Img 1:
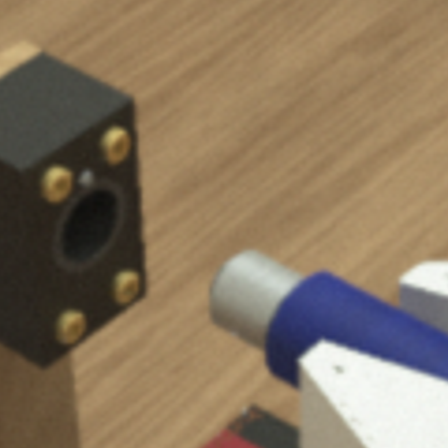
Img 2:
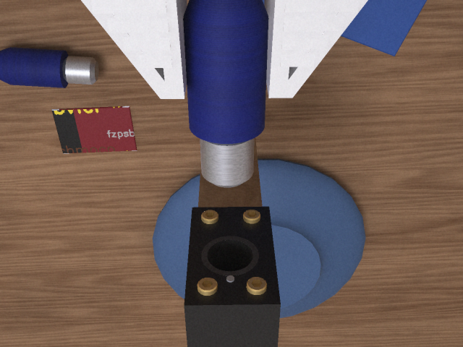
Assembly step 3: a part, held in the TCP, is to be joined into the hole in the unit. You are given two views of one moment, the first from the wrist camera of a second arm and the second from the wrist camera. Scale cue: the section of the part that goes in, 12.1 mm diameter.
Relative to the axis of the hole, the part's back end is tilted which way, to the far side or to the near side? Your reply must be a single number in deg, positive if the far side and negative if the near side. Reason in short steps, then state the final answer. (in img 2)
If it were straight, the part would be seen about 56° from end-on
It's seen about 55° from end-on
Its back end leans 56 - 55 = 1° to the near side, so its tip points to the far side
Answer: -1
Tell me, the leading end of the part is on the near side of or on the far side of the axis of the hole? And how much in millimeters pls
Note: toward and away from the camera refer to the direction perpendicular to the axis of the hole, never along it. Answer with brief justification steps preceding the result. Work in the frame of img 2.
Img 2: tip at (227, 177), hole at (230, 255)
Img 1: tip at (228, 284), hole at (89, 225)
Let g be the gap along the axis, d the offset away from img 2's camera, and s the offset to the right in img 2
s ≈ -0.5 mm
In img 2 it looks 18.0 mm out along the axis: 0.73 g + 0.68 d = 18.0
In img 1 it looks -2.3 mm across the axis (down is positive): 0.65 d + 0.76 s = -2.3
Solving: g = 27.4 mm, d = -3.0 mm
Answer: Near side, 3.0 mm
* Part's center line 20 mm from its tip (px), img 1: (336, 343)
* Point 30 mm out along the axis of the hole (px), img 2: (229, 160)
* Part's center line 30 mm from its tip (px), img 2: (226, 54)
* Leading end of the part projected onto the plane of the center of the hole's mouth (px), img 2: (228, 263)
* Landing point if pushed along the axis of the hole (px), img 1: (90, 208)
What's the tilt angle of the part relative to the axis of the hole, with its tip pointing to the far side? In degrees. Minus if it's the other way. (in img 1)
0
